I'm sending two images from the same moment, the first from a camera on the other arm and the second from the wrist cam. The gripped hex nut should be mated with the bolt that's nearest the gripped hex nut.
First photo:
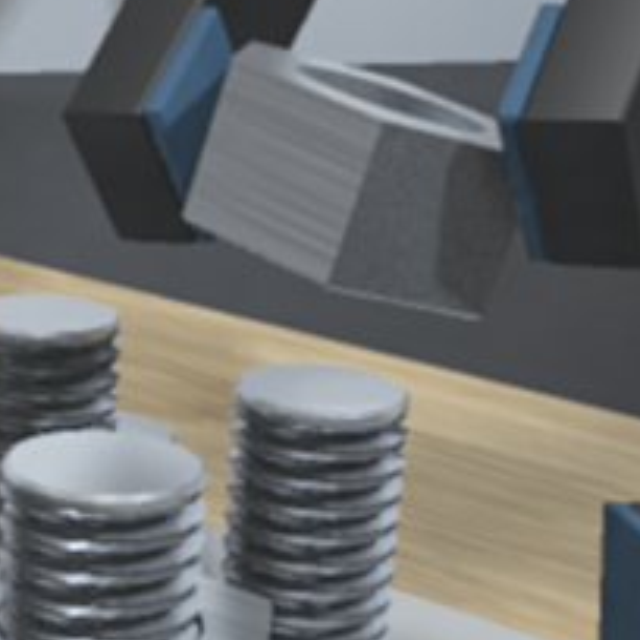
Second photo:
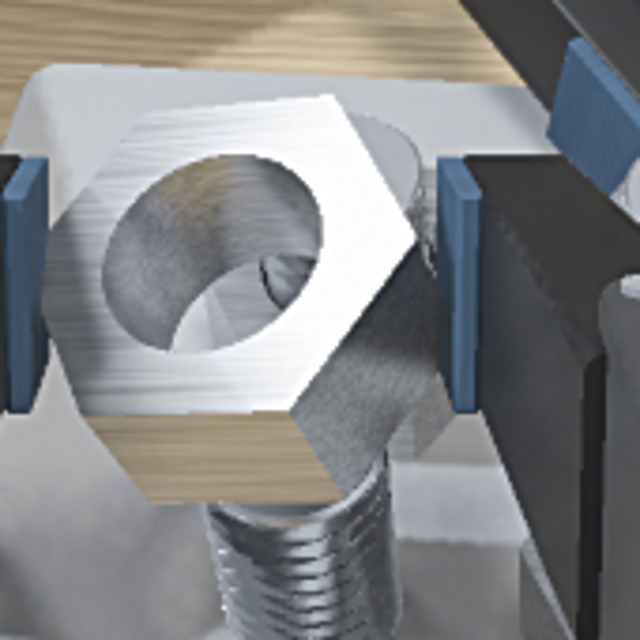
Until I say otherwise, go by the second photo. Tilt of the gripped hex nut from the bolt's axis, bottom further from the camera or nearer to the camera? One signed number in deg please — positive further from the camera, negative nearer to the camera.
4
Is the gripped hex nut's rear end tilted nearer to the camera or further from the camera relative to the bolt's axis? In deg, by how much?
4 deg nearer
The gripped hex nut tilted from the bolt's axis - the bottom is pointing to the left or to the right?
right
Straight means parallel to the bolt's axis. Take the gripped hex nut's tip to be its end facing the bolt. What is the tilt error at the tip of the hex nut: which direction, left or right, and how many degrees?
Right, 14°
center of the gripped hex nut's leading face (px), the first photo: (336, 251)
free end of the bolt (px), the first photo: (322, 387)
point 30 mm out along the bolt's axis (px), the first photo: (345, 109)
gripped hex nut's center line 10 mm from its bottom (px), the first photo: (367, 162)
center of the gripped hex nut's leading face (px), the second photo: (271, 347)
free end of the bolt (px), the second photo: (288, 438)
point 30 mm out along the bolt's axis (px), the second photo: (260, 243)
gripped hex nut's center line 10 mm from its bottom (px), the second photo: (237, 291)
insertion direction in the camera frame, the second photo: [0.10, 0.71, 0.70]
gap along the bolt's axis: 15.0 mm
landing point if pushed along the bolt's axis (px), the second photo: (285, 439)
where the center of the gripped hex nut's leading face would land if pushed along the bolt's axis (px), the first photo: (324, 387)
